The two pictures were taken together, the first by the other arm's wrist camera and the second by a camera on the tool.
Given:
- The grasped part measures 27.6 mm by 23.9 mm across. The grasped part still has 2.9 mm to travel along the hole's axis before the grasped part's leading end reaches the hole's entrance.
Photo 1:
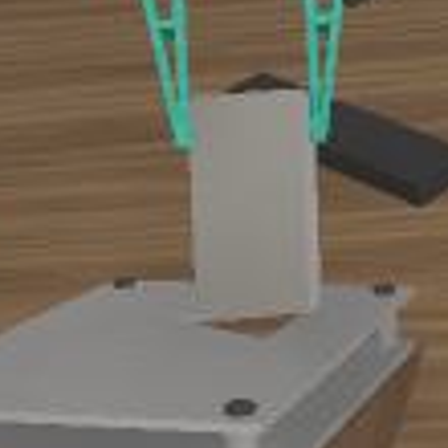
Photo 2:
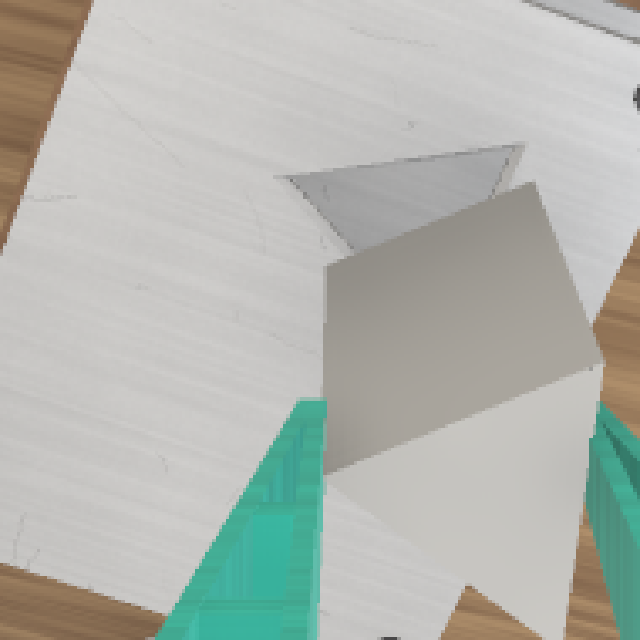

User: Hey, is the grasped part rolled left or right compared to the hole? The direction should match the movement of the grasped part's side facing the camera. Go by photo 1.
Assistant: Right

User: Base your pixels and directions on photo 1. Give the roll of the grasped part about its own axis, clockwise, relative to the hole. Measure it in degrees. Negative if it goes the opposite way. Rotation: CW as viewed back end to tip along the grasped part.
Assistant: -14

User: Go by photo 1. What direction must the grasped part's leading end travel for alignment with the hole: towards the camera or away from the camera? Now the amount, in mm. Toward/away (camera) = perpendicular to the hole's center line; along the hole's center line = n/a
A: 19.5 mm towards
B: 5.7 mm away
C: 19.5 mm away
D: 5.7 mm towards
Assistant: B

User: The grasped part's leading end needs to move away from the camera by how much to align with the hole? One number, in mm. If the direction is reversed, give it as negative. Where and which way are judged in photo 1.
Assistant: 5.7

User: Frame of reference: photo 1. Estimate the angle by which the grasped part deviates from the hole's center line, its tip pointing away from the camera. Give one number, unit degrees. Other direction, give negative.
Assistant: -8

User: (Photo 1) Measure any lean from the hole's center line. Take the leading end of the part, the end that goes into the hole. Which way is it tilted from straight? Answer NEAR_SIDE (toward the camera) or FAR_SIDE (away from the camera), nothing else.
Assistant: NEAR_SIDE
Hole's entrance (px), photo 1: [249, 318]
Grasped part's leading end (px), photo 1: [275, 309]
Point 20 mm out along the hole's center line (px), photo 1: [244, 222]
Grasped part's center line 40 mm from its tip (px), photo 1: [268, 108]
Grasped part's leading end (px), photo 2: [454, 280]
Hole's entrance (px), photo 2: [411, 226]
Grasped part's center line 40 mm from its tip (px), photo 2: [491, 478]
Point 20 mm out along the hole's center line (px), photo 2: [417, 326]
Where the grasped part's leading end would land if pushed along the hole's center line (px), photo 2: [452, 267]
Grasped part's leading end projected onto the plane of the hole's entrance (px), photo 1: [276, 323]
